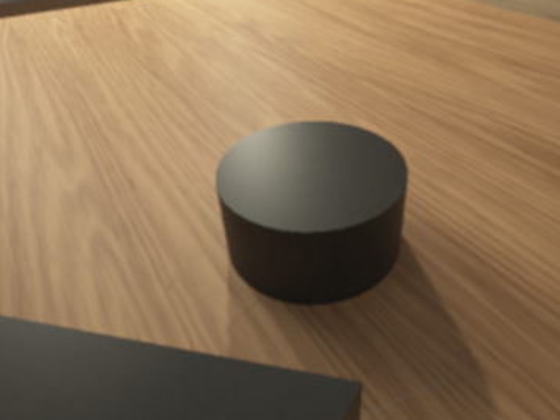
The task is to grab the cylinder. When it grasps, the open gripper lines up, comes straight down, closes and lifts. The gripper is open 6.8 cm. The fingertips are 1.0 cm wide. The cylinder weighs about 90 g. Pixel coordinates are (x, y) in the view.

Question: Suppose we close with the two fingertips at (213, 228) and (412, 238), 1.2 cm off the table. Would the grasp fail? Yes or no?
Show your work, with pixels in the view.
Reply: Way in: clear.
The fingers overlap it by 2.0 cm from their tips.
Width at the pads: 6.2 cm
Once gripped, the pads press on it about 10° from head-on.
Weight: about 90 g
Center of mass: (313, 202), 1.1 cm horizontally from the middle of where it's gripped
The pads can hold that.
Answer: No
